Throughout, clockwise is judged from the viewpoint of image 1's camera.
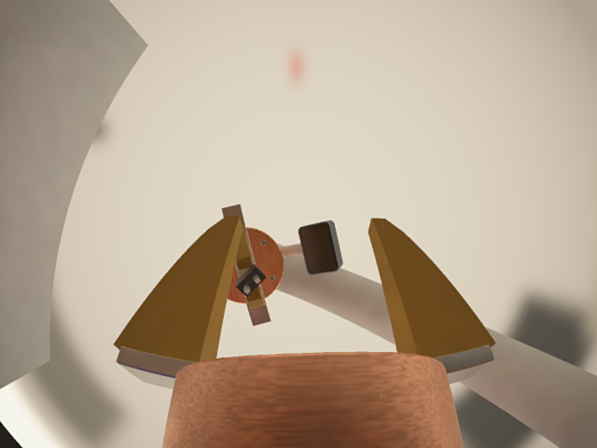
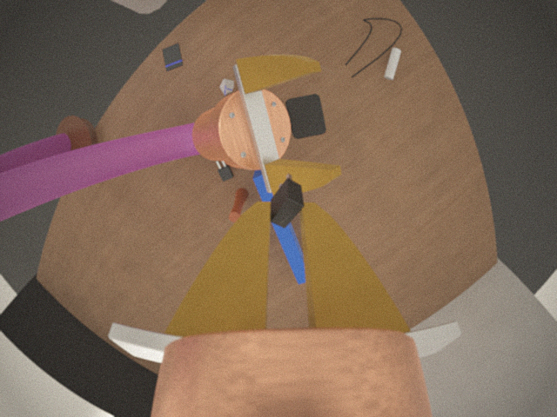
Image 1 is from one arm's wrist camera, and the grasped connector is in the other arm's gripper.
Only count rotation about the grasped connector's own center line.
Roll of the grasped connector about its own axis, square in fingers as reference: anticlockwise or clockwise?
anticlockwise

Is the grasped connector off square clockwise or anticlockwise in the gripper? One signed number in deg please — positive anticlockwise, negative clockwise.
31
